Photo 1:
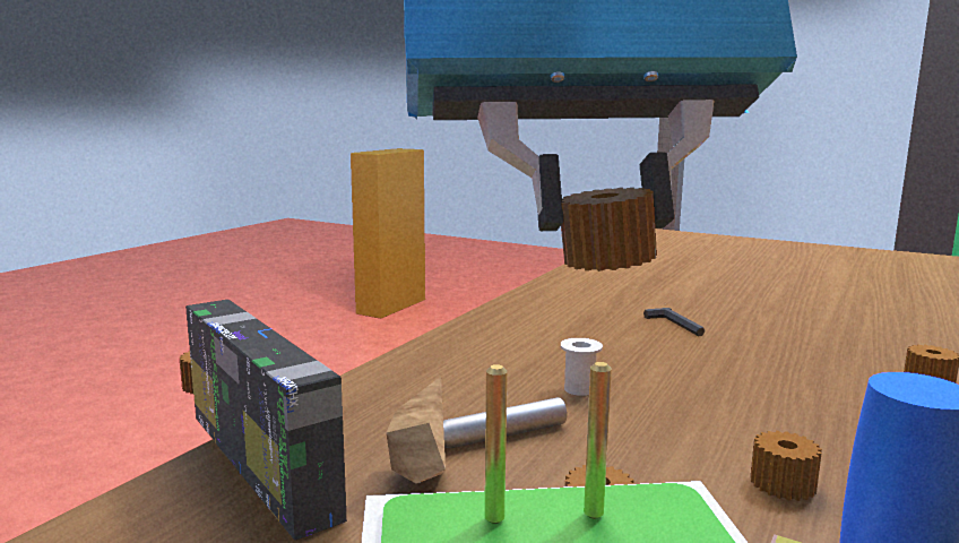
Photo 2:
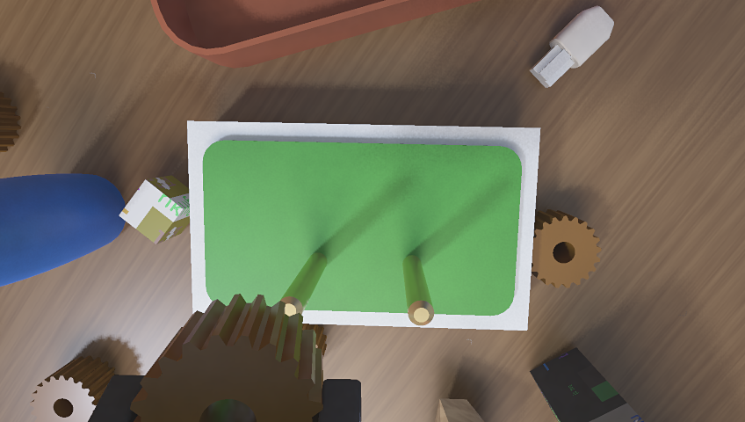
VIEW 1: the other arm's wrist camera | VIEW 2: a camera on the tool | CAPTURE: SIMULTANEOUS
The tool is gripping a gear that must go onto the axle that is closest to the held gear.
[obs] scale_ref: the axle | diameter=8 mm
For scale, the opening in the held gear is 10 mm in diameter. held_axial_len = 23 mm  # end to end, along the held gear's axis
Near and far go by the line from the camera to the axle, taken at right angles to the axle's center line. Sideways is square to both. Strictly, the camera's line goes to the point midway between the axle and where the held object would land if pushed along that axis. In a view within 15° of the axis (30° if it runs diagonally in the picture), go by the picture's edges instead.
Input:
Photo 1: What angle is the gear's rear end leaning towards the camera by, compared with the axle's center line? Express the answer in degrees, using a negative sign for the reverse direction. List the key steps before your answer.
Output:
If it were straight, the gear would be seen about 78° from end-on
It's seen about 76° from end-on
Its rear end leans 78 - 76 = 2° towards the camera, so its leading end points away from the camera
Answer: +2

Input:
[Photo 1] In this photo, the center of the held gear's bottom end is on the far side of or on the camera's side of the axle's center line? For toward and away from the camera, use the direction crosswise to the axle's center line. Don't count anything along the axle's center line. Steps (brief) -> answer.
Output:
Photo 1: leading end at (610, 258), axle at (601, 363)
Photo 2: leading end at (247, 366), axle at (288, 311)
Let g be the gap along the axis, d the offset away from photo 1's camera, and s the offset to the right in photo 1
s ≈ 1.4 mm
In photo 1 it looks 38.2 mm out along the axis: 0.94 g + 0.35 d = 38.2
In photo 2 it looks 14.7 mm out along the axis: 0.37 g + 0.9 d + 0.22 s = 14.7
Solving: g = 41.0 mm, d = -0.8 mm
Answer: Camera's side

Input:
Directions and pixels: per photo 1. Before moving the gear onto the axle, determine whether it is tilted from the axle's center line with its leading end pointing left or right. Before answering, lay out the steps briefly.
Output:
Leading end at (610, 258)
20 mm back along its center line: (605, 204)
If it were straight, that would be at (612, 204)
The difference has a component of 7.2 px left
At about 2.84 px/mm, that's 7.2 / 2.84 = 2.5 mm
Its rear end leans asin(2.5 / 20) = 7° that way, so its leading end points right
Answer: Right

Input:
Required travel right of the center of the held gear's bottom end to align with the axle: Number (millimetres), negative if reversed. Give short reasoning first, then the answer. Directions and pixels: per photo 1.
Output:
Leading end at (610, 258), axle at (601, 363)
Gap along the axis ≈ 41.2 mm
Pushed straight on, it lands at (604, 365)
Its miss has a component of 3.7 px right
Scale that way ≈ 2.68 px/mm
Offset = 3.7 / 2.68 = 1.4 mm
Answer: -1.4
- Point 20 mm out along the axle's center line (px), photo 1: (603, 313)
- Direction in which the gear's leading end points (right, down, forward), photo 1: [0.12, 0.96, 0.24]
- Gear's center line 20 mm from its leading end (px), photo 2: (231, 415)
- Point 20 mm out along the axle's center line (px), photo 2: (273, 336)
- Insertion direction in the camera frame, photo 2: [0.03, -0.14, 0.99]
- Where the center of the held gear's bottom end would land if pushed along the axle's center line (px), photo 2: (285, 306)
